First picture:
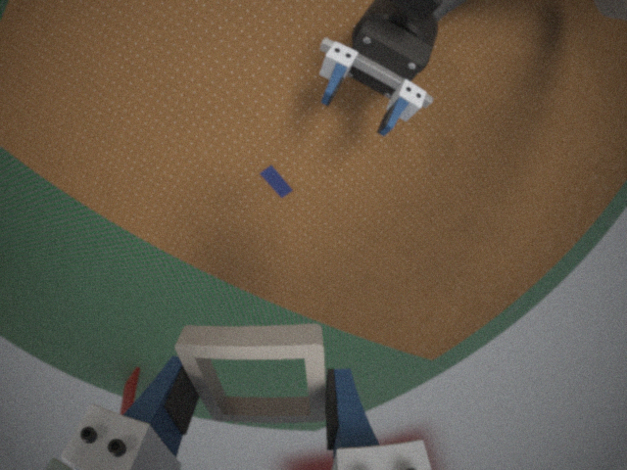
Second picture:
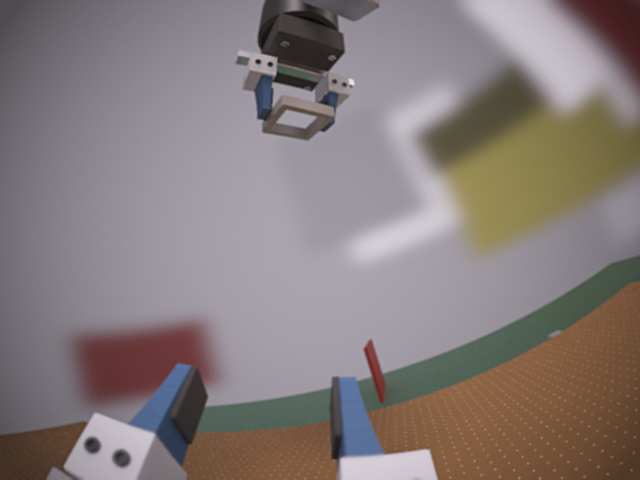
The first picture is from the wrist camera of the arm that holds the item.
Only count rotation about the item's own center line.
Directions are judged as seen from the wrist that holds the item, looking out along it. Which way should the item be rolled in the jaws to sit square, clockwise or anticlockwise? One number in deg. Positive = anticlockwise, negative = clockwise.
-4.1
